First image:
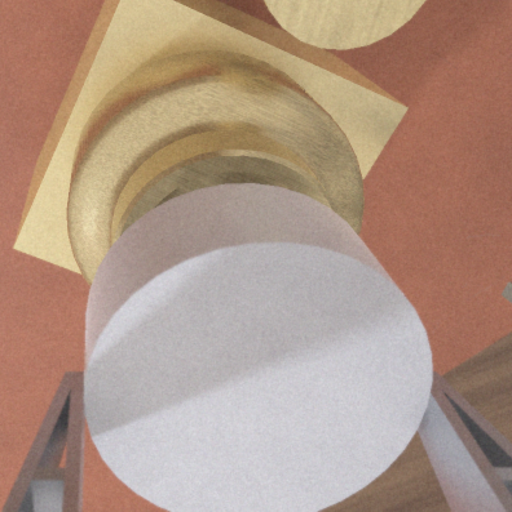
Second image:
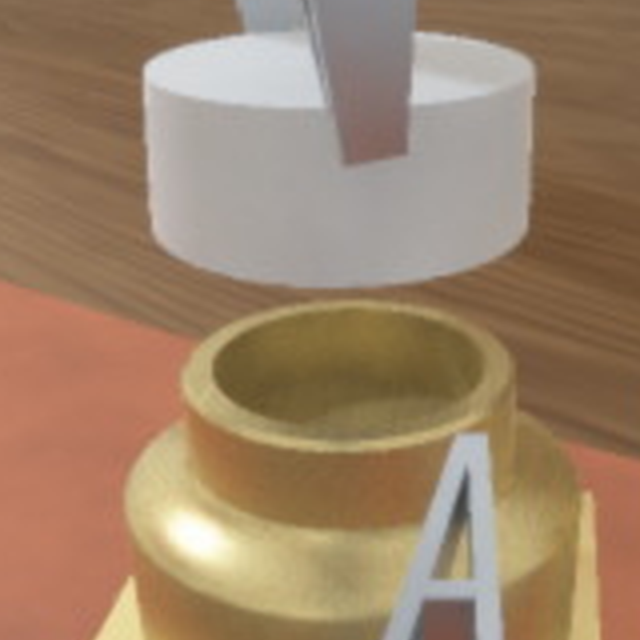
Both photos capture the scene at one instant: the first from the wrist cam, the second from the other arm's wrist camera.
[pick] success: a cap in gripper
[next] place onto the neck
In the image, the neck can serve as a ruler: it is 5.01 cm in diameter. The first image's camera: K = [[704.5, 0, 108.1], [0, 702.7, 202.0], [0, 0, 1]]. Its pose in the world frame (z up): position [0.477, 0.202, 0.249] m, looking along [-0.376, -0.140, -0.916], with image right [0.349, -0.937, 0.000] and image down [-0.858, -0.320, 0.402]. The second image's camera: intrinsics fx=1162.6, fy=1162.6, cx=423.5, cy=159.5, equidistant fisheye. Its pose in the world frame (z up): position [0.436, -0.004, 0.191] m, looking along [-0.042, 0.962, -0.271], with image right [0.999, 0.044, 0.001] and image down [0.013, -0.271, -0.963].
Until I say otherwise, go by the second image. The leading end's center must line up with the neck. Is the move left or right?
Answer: right
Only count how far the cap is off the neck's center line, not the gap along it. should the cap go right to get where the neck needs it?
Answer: yes
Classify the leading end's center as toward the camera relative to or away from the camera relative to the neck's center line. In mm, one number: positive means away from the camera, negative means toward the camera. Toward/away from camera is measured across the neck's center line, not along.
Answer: 2.6
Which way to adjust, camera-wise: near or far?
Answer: Near.
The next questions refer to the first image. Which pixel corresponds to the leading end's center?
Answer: (232, 317)
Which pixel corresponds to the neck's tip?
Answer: (228, 260)
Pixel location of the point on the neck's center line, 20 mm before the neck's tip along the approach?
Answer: (244, 311)
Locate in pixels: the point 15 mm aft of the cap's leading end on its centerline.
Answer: (247, 366)
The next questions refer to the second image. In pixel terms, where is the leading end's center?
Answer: (340, 217)
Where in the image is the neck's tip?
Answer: (348, 362)
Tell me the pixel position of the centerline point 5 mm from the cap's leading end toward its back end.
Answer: (339, 184)
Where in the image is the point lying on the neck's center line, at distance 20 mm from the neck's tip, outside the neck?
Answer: (345, 236)
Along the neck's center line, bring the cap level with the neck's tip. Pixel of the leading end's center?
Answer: (343, 354)
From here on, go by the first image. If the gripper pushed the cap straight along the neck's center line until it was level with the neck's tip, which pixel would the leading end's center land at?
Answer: (215, 261)
